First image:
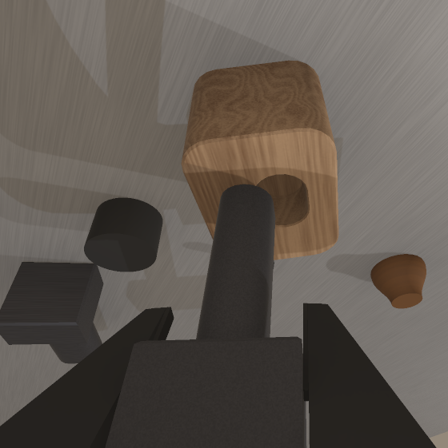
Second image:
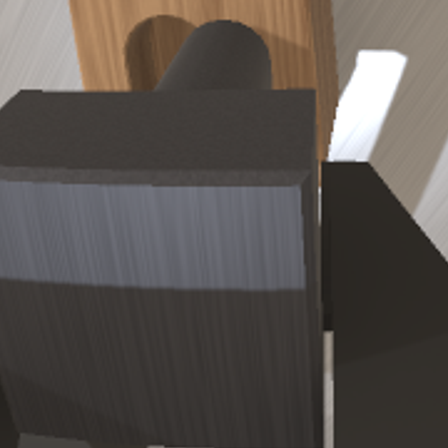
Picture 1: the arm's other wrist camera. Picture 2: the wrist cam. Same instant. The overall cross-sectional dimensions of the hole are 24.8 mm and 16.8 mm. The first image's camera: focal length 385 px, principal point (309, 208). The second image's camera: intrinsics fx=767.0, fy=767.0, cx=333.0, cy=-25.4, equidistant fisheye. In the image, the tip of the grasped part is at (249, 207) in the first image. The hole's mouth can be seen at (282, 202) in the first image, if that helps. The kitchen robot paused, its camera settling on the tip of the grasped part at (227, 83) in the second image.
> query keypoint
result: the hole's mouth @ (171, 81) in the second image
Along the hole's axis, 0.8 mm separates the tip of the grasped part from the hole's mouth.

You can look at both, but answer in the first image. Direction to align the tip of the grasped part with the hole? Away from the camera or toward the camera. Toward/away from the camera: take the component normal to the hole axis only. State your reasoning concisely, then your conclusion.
The first image: tip at (249, 207), hole at (282, 202)
The second image: tip at (227, 83), hole at (171, 81)
Let g be the gap along the axis, d the offset away from the first image's camera, and s the offset to the right in the first image
s ≈ -10.7 mm
In the first image it looks 0.8 mm out along the axis: 0.74 g + 0.67 d + 0.04 s = 0.8
In the second image it looks -6.0 mm out along the axis: 0.44 g - 0.72 d + 0.53 s = -6.0
Solving: g = 0.8 mm, d = 0.9 mm
=> Toward
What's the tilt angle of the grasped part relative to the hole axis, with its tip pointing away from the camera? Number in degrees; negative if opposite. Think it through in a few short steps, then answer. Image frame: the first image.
If it were straight, the grasped part would be seen about 48° from end-on
It's seen about 50° from end-on
Its rear end leans 50 - 48 = 2° away from the camera, so its tip points toward the camera
=> -2
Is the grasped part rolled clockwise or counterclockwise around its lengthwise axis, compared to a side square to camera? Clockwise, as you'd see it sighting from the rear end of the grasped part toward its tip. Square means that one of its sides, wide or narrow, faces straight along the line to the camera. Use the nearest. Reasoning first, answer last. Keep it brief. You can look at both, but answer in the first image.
Across its tip, its midline runs from (227, 208) to (270, 207)
Square to the camera, that would run from (226, 205) to (270, 210)
So it's rolled about 12° counterclockwise
=> Counterclockwise
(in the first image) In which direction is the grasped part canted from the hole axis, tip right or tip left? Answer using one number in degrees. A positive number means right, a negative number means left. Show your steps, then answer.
Tip at (249, 207)
50 mm back along its center line: (232, 365)
If it were straight, that would be at (250, 363)
The difference has a component of 18.2 px left
At about 4.24 px/mm, that's 18.2 / 4.24 = 4.3 mm
Its rear end leans asin(4.3 / 50) = 5° that way, so its tip points right
=> 5
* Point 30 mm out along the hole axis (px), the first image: (288, 282)
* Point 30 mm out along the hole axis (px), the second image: (117, 150)
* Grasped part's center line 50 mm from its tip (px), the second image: (177, 220)
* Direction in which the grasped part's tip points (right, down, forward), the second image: [-0.01, -0.20, 0.98]
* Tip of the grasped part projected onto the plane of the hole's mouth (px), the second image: (228, 81)
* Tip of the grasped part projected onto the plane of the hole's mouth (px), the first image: (249, 206)
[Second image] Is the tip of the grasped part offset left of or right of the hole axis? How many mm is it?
Right, 10.8 mm
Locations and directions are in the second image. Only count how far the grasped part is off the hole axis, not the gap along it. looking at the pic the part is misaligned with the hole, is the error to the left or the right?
to the right
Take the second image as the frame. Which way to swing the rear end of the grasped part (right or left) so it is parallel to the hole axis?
Left
